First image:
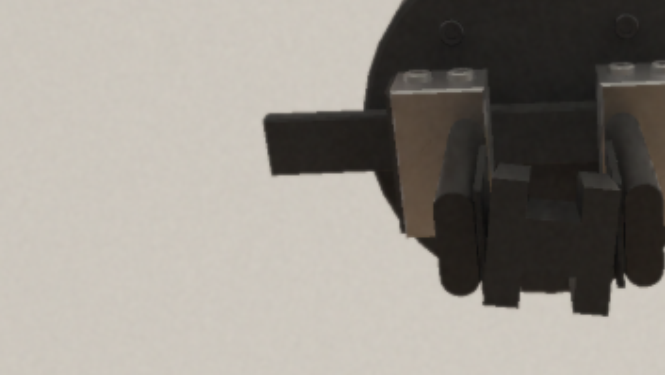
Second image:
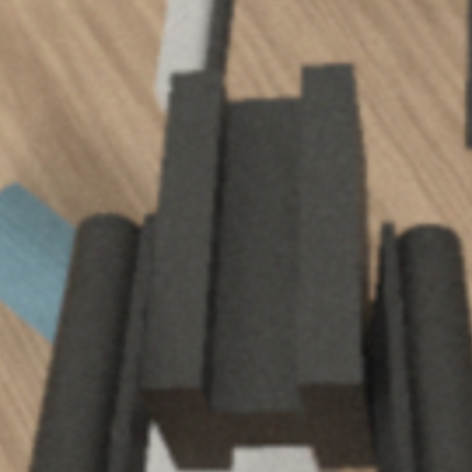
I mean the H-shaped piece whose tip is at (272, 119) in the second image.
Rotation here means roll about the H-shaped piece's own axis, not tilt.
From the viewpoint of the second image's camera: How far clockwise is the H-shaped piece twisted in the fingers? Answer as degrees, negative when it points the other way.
-8

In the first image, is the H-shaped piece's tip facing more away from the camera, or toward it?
Toward

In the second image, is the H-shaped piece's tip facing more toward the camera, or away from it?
Away

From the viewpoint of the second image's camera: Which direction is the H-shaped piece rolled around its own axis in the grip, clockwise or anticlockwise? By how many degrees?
8 degrees anticlockwise
